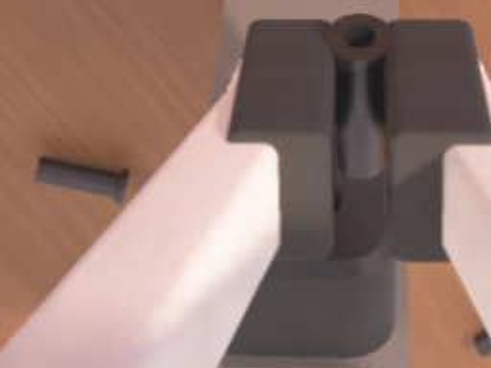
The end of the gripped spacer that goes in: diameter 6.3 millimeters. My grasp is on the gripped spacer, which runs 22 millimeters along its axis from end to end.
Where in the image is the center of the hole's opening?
(319, 197)
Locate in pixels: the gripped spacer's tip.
(360, 160)
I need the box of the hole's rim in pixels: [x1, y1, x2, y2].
[295, 178, 343, 217]
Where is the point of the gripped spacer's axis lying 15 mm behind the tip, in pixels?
(359, 79)
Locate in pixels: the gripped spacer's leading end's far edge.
(359, 143)
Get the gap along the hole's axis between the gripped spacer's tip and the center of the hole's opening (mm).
12.5 mm
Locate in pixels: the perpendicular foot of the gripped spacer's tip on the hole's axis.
(316, 136)
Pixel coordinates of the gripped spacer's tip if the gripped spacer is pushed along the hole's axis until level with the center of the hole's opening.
(361, 222)
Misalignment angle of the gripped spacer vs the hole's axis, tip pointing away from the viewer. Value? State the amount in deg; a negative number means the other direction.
-0.7
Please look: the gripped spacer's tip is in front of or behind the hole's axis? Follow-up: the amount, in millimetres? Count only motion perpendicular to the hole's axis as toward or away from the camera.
In front, 4.3 mm
